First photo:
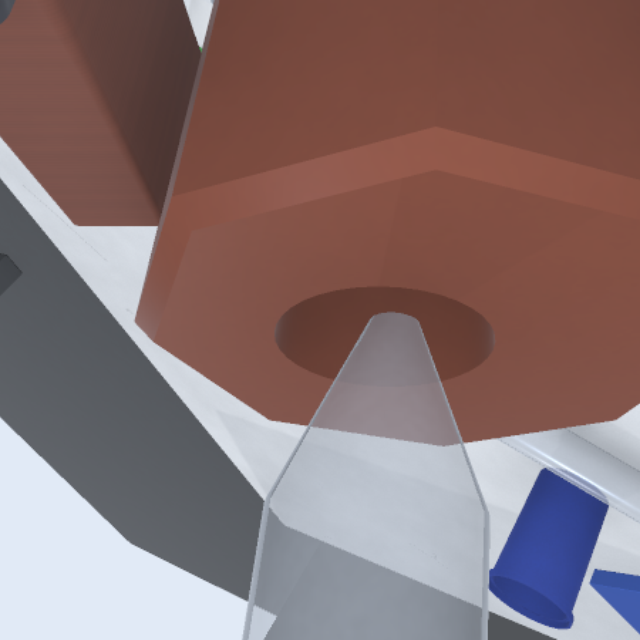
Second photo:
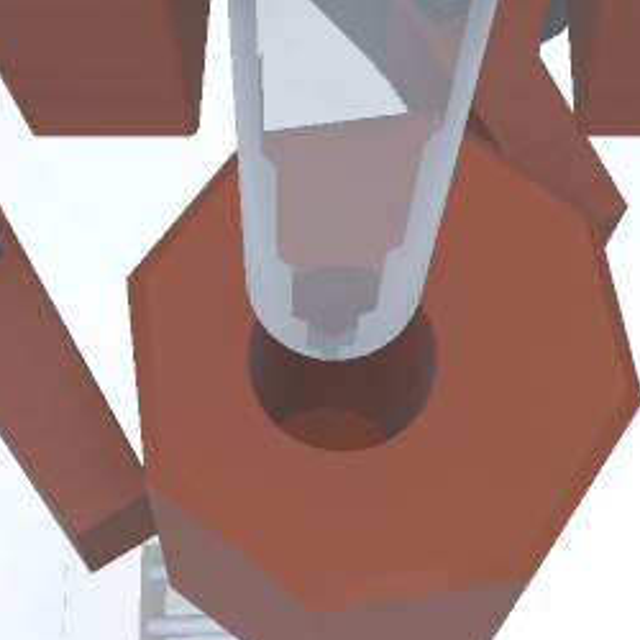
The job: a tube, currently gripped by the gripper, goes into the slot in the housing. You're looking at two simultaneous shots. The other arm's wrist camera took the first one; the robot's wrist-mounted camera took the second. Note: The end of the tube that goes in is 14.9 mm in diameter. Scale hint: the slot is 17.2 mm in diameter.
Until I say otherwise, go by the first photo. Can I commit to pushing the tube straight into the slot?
No. Tilt the tube's back end 2° right and 4° to the near side, pivoting on its leading end. Move the tube 3.7 mm to the far side. Then push it straight in.
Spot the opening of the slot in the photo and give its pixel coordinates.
(385, 341)
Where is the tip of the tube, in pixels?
(394, 322)
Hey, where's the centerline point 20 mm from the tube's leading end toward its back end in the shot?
(367, 626)
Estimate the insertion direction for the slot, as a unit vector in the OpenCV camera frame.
[0.00, -0.77, 0.64]
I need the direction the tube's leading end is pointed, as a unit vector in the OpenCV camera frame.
[0.04, -0.81, 0.59]
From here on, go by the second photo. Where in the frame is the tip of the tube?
(330, 316)
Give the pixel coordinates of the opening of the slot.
(343, 355)
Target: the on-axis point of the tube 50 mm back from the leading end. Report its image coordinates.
(351, 97)
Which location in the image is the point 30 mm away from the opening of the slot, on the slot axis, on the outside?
(359, 222)
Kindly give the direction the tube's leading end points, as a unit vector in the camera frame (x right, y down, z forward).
[-0.07, 0.47, 0.88]
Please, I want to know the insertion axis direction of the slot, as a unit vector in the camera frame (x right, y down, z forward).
[-0.08, 0.53, 0.85]
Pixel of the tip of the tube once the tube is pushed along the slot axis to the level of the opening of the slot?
(330, 317)
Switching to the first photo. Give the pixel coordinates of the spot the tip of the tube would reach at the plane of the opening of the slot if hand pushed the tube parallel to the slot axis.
(394, 319)
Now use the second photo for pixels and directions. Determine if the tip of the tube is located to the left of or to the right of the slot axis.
left
